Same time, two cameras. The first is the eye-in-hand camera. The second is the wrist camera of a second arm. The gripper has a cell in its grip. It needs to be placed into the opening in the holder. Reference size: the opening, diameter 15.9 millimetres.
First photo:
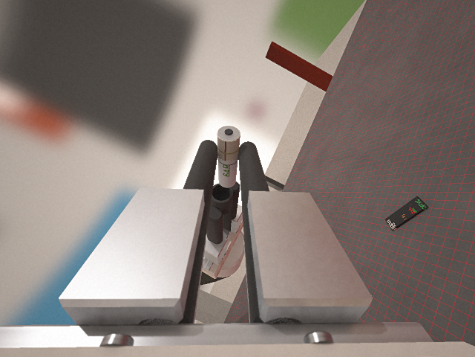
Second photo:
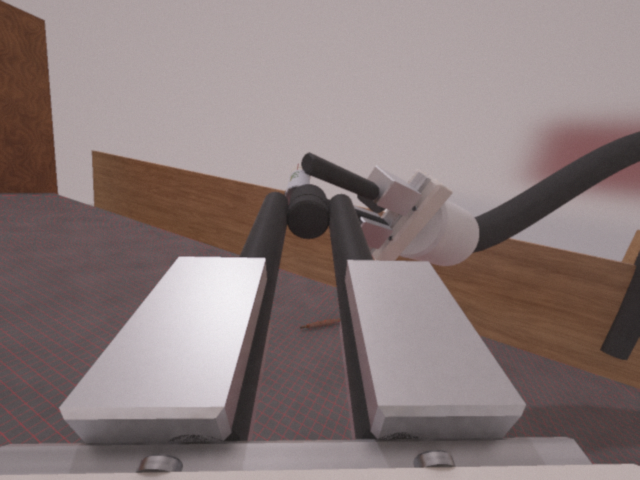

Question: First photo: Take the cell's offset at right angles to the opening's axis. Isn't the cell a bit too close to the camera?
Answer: No

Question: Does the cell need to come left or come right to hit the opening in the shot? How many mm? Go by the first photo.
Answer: Left, 4.7 mm

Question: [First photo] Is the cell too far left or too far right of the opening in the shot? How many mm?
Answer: Right, 4.7 mm

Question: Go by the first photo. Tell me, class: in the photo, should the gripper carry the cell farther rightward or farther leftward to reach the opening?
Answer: It should carry it farther leftward.
